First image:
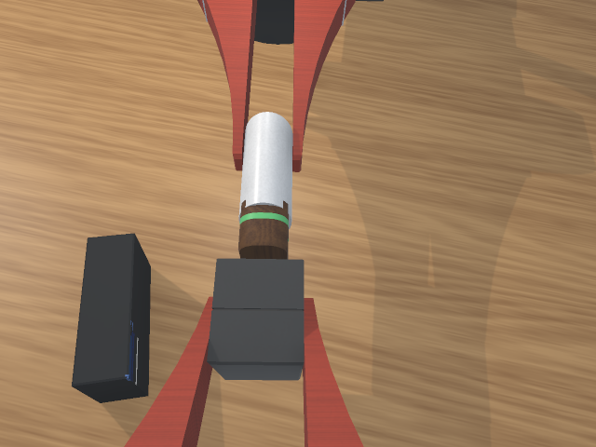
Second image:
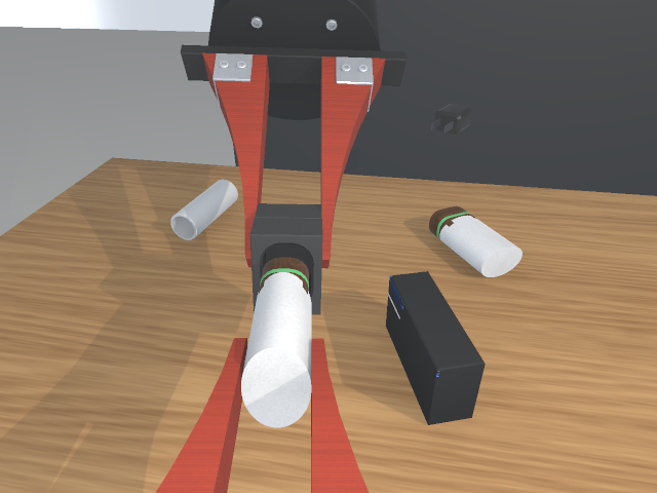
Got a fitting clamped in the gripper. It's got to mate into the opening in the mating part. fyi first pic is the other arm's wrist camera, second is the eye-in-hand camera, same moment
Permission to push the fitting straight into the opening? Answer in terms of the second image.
Yes. It's lined up and straight, so push it straight in.
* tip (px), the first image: (263, 259)
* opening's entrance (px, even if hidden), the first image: (263, 277)
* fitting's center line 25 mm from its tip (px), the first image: (266, 195)
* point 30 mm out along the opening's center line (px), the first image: (266, 198)
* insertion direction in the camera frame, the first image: [-0.01, 0.90, -0.44]
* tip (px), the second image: (286, 286)
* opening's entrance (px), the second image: (286, 276)
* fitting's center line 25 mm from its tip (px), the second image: (282, 328)
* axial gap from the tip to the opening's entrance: 6.5 mm
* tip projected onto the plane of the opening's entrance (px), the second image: (286, 276)
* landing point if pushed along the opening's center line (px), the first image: (263, 277)
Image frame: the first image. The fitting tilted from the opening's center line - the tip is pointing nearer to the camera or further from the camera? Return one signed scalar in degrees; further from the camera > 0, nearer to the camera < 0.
0
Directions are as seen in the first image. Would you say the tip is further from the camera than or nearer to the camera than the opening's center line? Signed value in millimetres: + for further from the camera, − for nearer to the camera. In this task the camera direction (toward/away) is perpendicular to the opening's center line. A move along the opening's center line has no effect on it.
0.0
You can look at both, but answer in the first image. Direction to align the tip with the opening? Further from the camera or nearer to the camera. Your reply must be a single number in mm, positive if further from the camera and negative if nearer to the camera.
0.0
